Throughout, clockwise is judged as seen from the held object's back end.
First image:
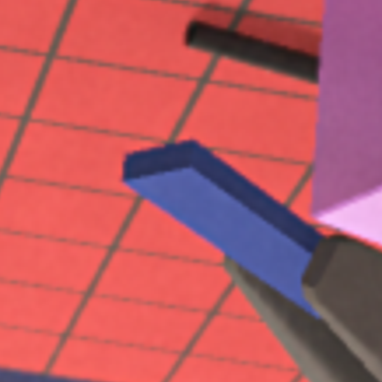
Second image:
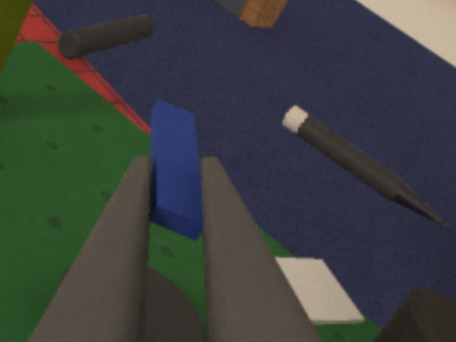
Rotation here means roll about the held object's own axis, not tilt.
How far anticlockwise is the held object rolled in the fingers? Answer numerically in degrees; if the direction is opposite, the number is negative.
-26.0
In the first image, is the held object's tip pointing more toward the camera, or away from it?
toward
